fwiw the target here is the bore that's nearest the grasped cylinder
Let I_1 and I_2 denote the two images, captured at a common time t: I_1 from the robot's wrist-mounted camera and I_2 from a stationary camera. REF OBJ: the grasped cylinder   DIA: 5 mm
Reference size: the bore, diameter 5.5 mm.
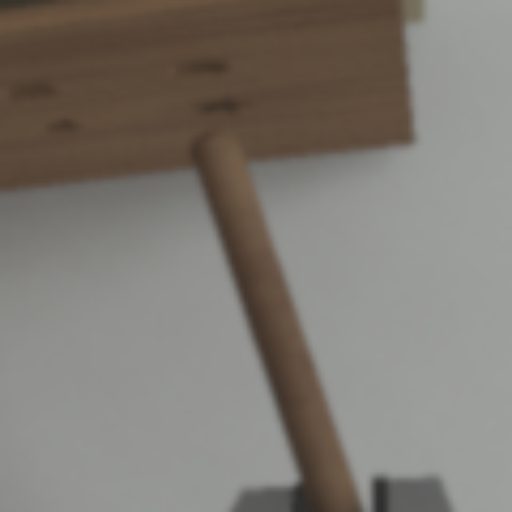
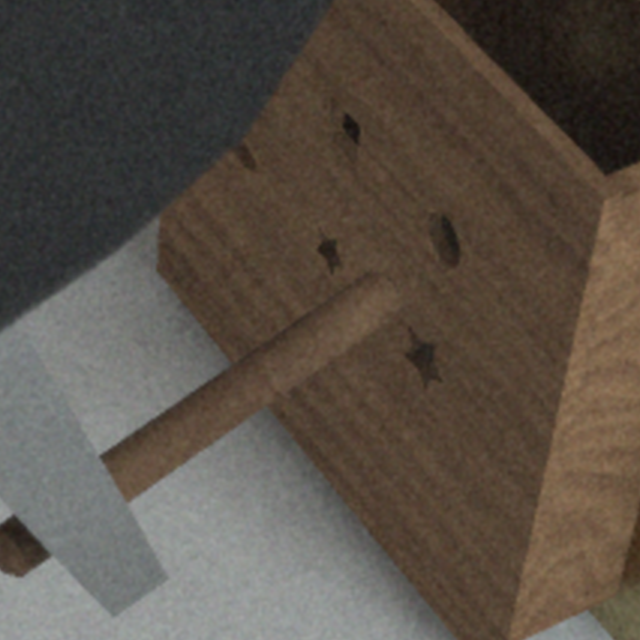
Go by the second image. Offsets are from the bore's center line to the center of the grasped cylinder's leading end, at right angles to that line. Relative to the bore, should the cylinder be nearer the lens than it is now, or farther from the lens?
Nearer
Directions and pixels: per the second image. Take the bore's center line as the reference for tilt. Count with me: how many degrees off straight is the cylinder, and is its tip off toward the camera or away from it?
9 degrees, away from the camera.
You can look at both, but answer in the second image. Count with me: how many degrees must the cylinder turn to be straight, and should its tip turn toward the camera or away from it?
9 degrees, toward the camera.
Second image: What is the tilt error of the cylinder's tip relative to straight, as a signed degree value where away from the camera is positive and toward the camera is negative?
+9°
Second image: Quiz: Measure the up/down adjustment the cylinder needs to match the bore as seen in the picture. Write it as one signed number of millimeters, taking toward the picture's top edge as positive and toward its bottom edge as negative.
+2.5 mm
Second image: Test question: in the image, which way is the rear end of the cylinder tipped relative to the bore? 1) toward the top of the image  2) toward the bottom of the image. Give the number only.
2
